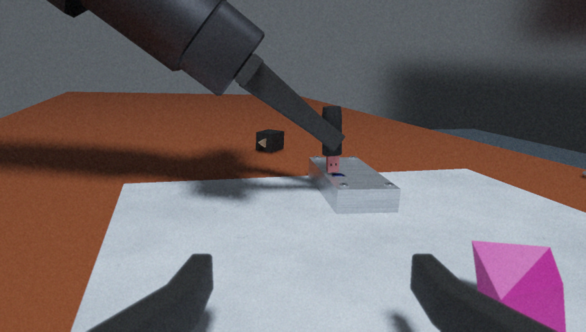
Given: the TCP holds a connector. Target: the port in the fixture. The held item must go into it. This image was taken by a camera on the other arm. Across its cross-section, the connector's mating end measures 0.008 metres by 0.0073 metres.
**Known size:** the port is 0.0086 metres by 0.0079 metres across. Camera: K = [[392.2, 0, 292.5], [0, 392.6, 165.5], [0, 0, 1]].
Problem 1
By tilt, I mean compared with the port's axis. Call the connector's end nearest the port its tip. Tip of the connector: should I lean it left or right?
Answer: Left.
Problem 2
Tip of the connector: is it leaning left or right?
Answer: Right.
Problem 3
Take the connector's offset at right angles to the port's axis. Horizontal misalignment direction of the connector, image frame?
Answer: left
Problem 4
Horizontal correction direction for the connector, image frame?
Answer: right
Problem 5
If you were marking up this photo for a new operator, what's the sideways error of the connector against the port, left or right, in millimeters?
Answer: Left, 4.2 mm
